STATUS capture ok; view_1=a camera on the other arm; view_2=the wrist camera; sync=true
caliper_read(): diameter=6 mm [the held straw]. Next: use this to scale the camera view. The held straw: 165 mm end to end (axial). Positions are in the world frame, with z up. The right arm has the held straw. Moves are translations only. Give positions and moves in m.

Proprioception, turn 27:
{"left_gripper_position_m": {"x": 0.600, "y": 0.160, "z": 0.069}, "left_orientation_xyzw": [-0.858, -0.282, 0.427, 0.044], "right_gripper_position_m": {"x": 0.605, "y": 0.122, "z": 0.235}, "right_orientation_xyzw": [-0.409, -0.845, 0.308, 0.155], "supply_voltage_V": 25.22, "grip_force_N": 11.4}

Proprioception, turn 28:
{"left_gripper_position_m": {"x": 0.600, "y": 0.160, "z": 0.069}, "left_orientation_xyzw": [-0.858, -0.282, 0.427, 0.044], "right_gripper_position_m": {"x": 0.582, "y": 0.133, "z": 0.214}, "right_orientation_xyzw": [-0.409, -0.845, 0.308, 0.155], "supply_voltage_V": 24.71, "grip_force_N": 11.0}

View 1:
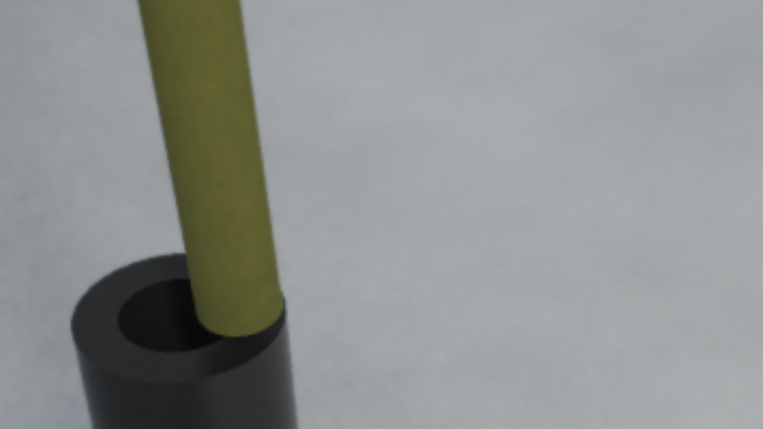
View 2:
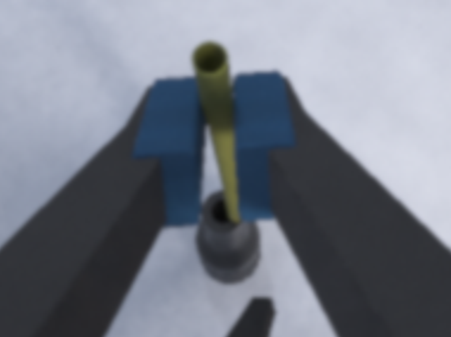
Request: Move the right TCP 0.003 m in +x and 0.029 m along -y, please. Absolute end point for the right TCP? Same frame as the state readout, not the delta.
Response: {"x": 0.585, "y": 0.104, "z": 0.214}
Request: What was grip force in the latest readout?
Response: 11.0 N
